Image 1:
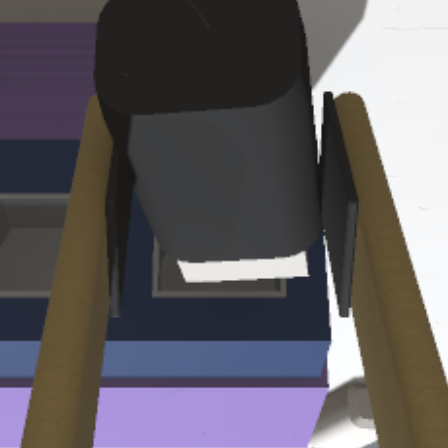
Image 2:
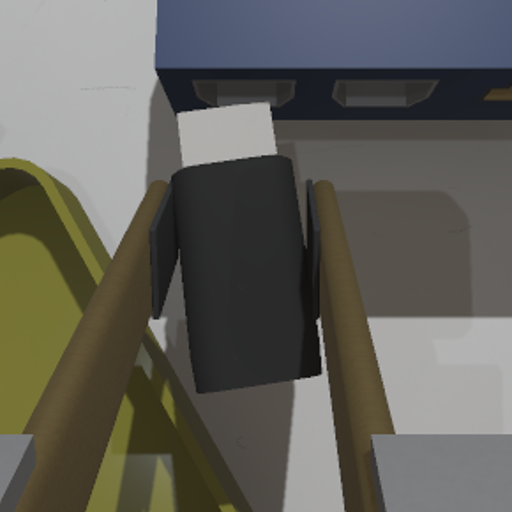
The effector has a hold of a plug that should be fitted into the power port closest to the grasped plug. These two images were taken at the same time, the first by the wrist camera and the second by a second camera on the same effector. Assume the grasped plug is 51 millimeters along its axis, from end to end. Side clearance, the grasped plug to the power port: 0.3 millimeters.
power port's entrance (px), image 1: [218, 243]
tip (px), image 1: [245, 233]
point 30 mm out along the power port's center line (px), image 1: [222, 149]
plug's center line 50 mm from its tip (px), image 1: [198, 47]
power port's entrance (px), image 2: [245, 94]
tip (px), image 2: [225, 117]
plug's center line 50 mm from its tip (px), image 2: [259, 376]
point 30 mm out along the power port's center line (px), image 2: [243, 241]
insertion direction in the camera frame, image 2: [0.00, -0.96, 0.29]
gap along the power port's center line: 5.1 mm
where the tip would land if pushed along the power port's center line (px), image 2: [225, 93]
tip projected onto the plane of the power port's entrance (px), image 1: [244, 247]
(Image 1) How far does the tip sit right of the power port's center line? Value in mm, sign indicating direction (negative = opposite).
4.0
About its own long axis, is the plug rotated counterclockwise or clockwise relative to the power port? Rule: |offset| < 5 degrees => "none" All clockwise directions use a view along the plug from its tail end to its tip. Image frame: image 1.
none
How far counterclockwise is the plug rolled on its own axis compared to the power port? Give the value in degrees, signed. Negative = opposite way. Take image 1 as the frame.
0
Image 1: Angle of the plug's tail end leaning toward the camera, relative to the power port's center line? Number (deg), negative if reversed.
1
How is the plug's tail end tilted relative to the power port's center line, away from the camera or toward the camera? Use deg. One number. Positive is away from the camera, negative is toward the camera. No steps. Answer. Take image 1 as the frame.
-1
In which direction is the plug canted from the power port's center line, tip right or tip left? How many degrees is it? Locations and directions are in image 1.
right, 8 degrees
